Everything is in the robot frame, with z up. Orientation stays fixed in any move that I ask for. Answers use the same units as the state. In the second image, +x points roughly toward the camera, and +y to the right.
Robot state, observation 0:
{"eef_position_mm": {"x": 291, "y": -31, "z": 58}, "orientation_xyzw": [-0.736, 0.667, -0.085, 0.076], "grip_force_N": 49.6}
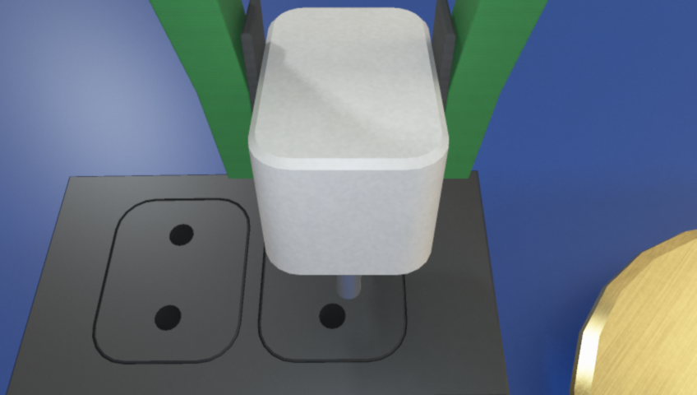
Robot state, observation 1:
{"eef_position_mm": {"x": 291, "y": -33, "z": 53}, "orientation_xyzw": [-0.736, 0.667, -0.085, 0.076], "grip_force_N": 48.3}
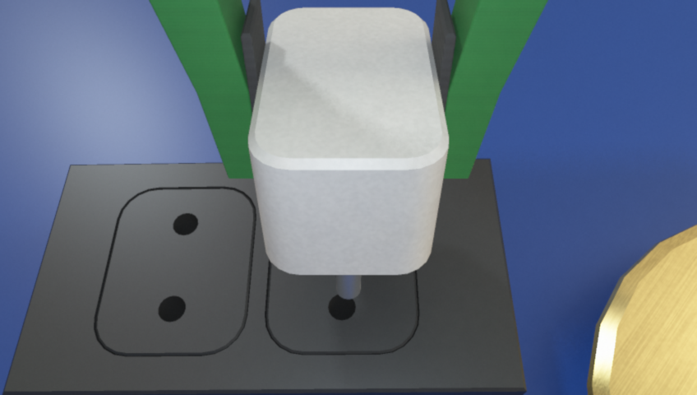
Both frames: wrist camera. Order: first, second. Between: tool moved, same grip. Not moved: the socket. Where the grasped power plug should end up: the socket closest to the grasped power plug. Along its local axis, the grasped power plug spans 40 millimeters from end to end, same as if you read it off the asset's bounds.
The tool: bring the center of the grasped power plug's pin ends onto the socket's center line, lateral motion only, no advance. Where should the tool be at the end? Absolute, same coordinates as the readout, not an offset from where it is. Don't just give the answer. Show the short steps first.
Now at {"x": 291, "y": -33, "z": 53}
Move by {"x": -1, "y": -2, "z": 0}
x: 291 - 1 = 290
y: -33 - 2 = -35
z: 53 + 0 = 53
Answer: {"x": 290, "y": -35, "z": 53}
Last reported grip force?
48.3 N
